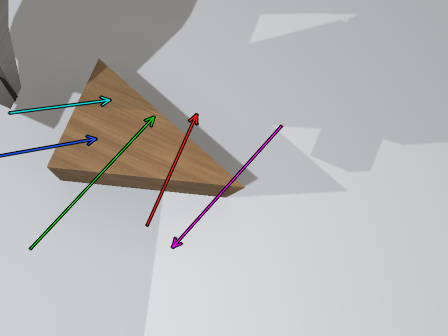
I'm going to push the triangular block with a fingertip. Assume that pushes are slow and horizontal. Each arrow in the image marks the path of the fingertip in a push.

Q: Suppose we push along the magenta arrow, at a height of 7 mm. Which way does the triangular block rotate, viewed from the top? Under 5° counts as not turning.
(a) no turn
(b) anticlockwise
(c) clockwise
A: c
